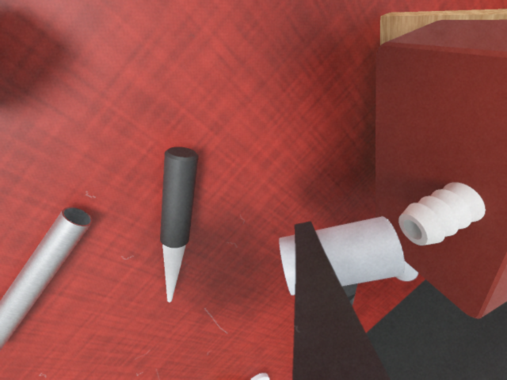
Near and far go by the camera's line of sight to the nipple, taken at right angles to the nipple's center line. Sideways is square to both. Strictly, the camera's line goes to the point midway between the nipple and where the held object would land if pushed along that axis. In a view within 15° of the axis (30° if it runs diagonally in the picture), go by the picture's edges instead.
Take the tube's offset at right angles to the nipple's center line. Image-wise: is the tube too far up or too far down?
Too far down
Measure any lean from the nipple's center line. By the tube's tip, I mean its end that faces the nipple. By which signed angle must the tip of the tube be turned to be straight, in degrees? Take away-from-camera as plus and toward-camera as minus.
+11°
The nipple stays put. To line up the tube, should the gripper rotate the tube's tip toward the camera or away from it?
Rotate the tip 11° away from the camera.
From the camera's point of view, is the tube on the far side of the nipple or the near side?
The far side
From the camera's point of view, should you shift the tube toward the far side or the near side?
The near side
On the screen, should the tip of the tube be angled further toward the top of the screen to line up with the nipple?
Yes
